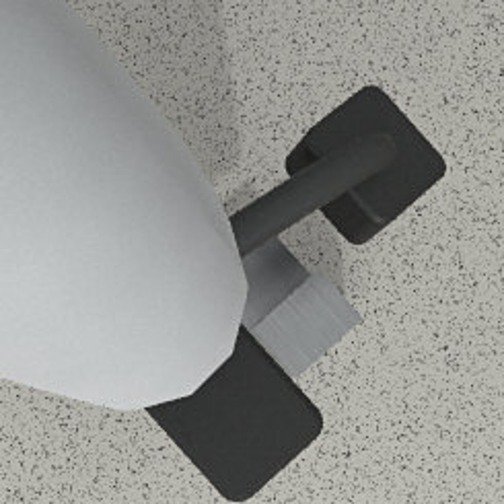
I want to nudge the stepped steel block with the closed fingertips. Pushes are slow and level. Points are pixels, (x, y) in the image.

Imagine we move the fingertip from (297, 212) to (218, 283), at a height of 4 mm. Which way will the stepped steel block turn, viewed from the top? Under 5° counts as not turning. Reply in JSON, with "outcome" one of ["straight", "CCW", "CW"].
{"outcome": "CCW"}
